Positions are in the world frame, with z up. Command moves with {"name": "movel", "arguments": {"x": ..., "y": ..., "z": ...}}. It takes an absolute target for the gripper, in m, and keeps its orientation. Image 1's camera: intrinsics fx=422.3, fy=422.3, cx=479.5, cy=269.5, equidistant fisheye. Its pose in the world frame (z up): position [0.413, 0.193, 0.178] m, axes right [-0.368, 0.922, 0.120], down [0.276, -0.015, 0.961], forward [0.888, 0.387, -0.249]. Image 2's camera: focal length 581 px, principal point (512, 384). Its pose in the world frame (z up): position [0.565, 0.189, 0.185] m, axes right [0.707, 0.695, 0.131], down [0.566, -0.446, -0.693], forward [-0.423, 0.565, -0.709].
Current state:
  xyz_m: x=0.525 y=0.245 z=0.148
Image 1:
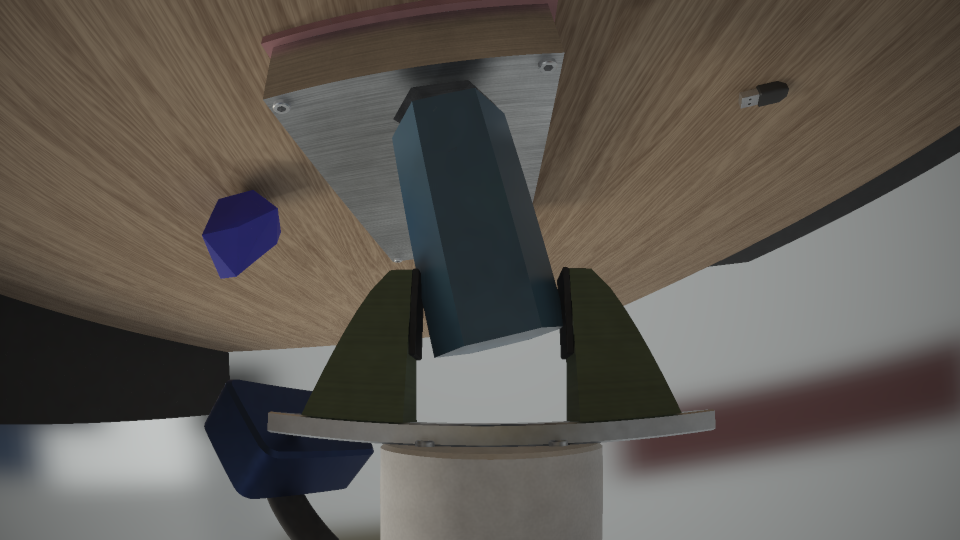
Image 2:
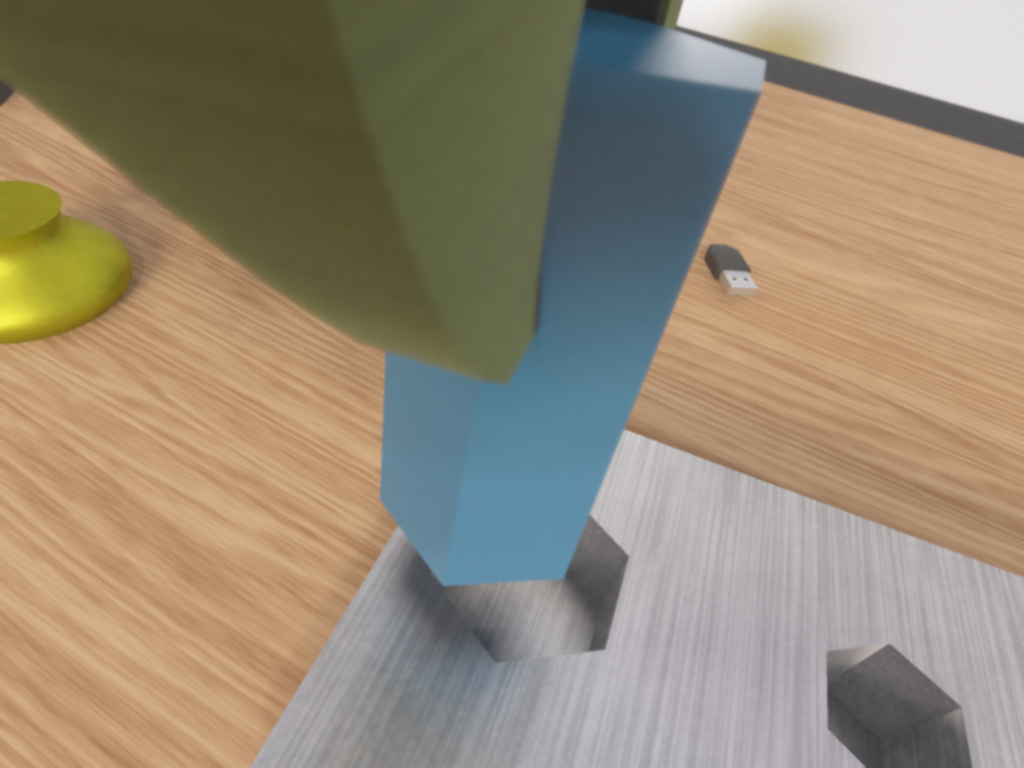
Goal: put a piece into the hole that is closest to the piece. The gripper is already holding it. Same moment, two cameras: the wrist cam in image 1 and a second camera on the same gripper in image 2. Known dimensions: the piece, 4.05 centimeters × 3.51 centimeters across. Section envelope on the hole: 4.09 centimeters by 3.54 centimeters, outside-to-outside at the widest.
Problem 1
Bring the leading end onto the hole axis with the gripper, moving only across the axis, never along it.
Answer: {"name": "movel", "arguments": {"x": 0.536, "y": 0.248, "z": 0.148}}
